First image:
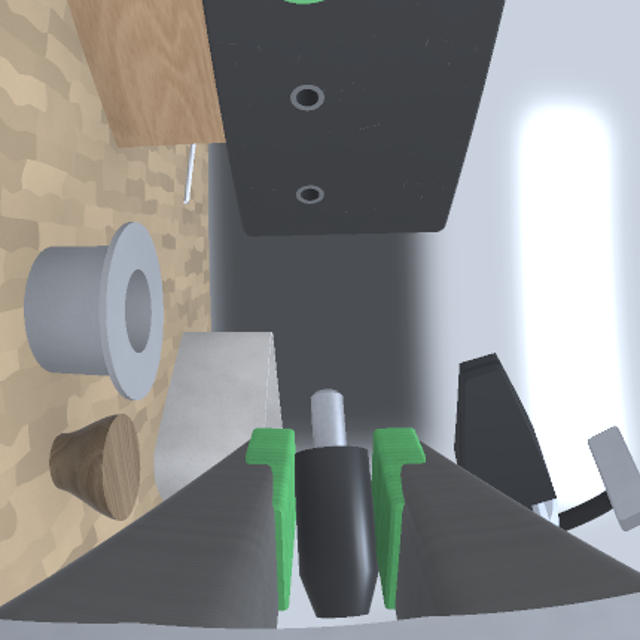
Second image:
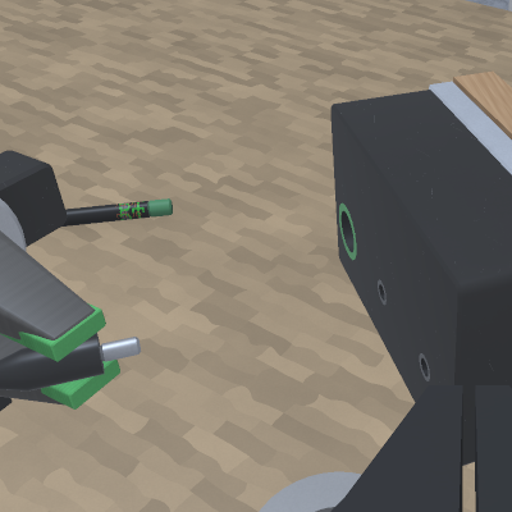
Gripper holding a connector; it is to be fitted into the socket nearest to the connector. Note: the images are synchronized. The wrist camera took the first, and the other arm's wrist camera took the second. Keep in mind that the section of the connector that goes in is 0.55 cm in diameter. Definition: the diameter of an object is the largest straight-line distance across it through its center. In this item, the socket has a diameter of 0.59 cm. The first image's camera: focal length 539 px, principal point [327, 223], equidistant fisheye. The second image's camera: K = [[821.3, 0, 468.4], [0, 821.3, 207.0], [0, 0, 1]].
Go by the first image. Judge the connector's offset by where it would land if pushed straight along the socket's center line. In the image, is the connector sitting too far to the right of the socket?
Yes
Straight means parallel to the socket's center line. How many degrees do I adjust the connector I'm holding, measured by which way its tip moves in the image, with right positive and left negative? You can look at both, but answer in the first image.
2°
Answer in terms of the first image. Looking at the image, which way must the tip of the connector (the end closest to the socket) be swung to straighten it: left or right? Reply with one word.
right
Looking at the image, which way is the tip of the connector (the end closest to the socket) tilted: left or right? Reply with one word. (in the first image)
left
